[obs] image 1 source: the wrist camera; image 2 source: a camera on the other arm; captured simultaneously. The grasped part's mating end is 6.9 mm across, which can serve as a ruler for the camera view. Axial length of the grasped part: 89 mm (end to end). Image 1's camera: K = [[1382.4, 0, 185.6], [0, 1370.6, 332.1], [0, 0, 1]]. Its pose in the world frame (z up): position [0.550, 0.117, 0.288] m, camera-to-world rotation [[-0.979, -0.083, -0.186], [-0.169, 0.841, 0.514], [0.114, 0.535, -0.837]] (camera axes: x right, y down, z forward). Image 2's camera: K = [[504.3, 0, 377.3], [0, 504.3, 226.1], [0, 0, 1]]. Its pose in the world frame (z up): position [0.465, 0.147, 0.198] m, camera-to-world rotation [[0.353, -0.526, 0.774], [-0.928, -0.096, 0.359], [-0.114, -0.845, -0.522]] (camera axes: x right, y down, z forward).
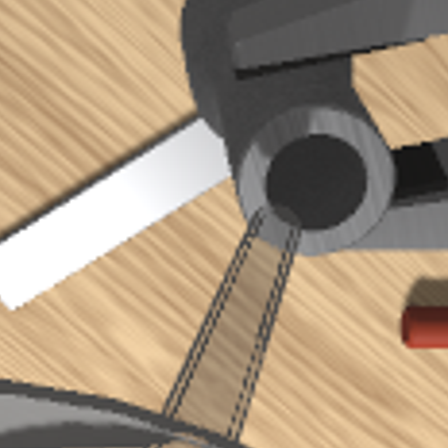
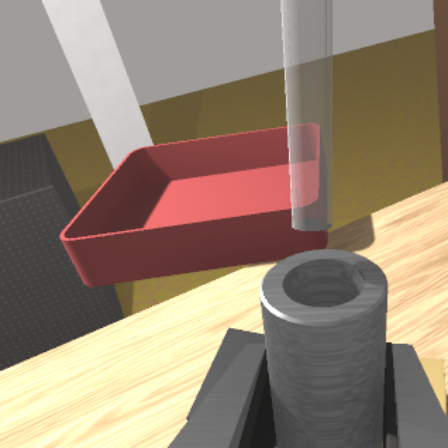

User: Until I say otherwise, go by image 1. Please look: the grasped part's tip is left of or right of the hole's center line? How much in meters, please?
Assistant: left, 0.0056 m
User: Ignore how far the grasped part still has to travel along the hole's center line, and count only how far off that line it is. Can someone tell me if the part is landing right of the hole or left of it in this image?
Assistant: It's landing left of it.
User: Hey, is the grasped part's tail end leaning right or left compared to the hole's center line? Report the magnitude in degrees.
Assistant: left, 15 deg
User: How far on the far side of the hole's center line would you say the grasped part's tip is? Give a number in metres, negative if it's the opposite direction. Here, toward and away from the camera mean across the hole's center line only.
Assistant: 0.0012
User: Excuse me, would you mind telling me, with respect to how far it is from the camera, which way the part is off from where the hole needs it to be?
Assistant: Too far from the camera
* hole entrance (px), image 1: (316, 183)
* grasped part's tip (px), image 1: (275, 228)
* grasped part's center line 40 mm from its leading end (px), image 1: (196, 436)
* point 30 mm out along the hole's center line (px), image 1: (362, 295)
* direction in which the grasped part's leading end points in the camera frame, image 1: [0.21, -0.48, 0.85]
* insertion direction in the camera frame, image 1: [-0.05, -0.43, 0.90]
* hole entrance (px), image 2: (324, 281)
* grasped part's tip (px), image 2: (312, 226)
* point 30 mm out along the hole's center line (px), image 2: (315, 48)
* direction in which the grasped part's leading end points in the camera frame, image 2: [-0.01, 0.97, 0.24]
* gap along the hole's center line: 0.0055 m
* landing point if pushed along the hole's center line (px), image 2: (314, 259)
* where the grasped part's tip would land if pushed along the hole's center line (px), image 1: (270, 210)
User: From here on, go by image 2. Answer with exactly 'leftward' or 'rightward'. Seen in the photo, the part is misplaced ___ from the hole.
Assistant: leftward
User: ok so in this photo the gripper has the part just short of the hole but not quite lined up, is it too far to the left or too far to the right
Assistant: too far to the left
